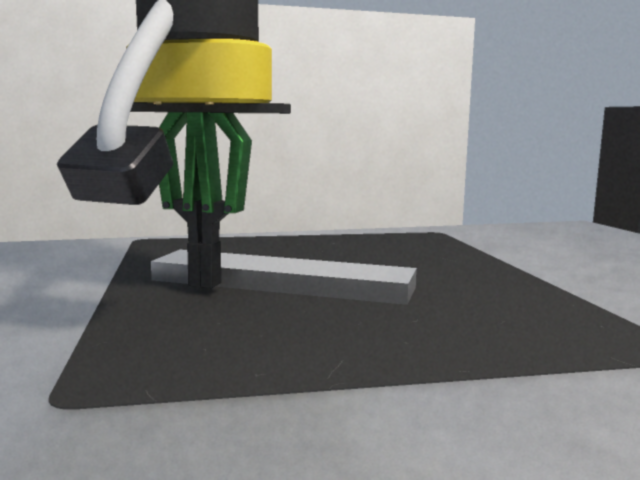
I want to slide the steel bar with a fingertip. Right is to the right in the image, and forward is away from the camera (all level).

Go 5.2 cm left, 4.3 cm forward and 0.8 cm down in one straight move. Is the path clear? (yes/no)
no
